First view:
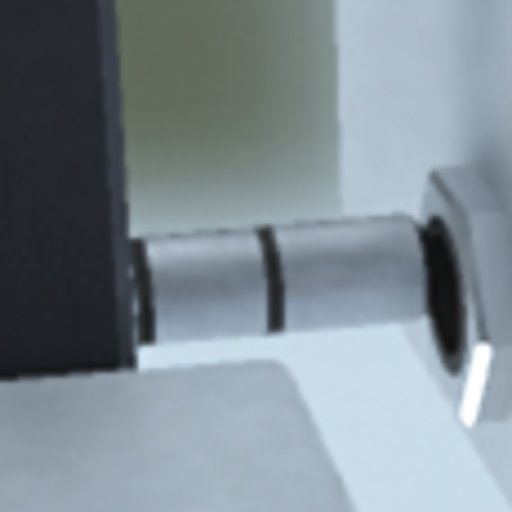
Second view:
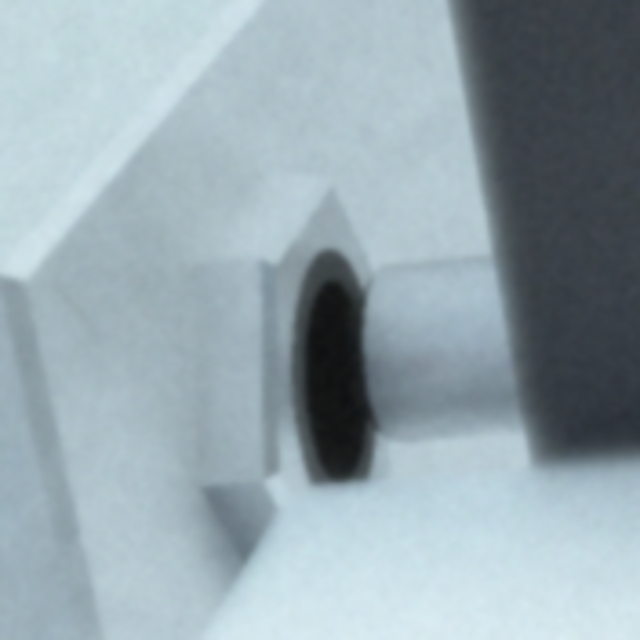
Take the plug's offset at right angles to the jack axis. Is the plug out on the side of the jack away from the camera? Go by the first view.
Yes
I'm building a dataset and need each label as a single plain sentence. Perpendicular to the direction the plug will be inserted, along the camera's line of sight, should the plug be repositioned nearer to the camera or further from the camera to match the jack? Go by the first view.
It should be repositioned nearer to the camera.
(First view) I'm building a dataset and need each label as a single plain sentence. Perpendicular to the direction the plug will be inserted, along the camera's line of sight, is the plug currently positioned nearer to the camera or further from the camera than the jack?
It is positioned further from the camera.
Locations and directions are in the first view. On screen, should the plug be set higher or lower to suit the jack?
lower
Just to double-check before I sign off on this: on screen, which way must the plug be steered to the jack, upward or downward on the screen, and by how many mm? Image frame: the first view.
Downward, 1.7 mm
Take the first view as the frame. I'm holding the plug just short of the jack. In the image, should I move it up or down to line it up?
down
